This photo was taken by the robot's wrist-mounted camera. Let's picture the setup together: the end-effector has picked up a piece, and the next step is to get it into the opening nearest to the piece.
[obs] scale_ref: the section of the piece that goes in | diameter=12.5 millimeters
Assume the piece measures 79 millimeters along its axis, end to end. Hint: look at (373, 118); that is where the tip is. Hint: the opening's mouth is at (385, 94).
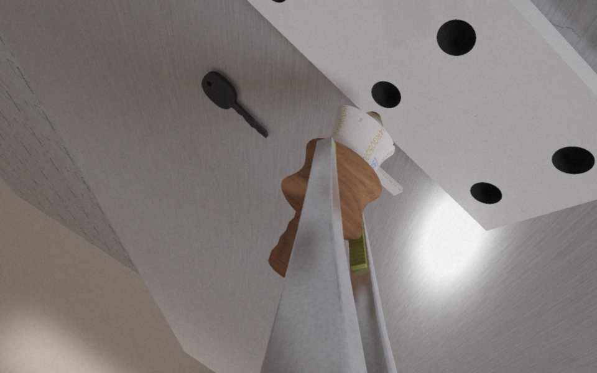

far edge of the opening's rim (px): (379, 104)
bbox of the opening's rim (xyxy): [371, 81, 400, 108]
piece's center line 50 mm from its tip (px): (324, 203)
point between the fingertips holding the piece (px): (341, 176)
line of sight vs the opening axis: 40°
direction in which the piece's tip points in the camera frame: [0.44, -0.69, 0.57]
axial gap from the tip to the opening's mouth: 17.7 mm
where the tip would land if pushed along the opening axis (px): (389, 94)
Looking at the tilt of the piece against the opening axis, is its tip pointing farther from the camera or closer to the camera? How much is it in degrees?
farther, 2°
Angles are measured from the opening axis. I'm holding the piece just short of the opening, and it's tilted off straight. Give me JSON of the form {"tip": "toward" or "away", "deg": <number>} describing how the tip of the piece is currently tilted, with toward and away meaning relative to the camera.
{"tip": "away", "deg": 2}
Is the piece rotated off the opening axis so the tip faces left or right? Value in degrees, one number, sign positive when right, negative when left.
-3
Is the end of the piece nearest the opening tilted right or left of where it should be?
left
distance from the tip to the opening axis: 1.8 mm
